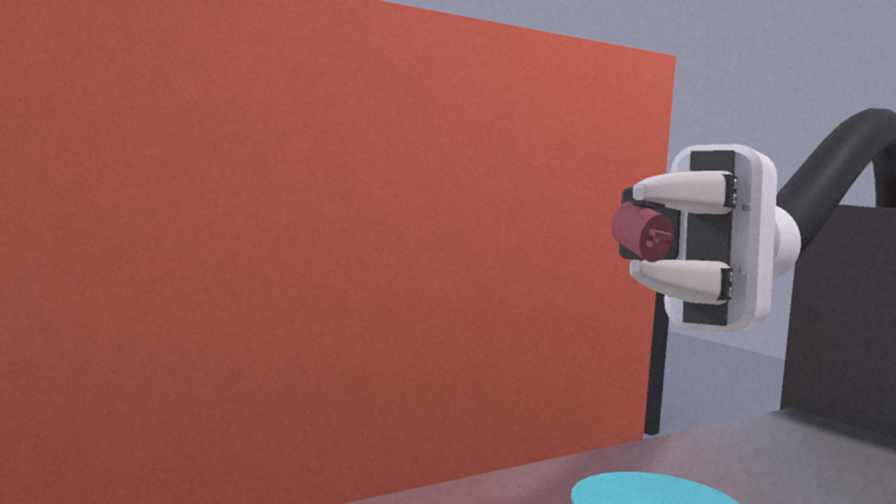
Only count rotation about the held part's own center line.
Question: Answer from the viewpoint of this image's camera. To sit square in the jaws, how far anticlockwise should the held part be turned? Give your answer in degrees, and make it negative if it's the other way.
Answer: 10.8

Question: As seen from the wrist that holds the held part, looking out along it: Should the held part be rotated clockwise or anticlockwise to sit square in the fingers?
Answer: clockwise

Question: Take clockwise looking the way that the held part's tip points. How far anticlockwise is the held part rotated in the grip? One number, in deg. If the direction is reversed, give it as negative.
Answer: 10.8

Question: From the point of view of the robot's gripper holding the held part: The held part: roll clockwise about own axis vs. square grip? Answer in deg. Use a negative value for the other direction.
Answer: -10.8

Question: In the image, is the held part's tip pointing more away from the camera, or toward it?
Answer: toward
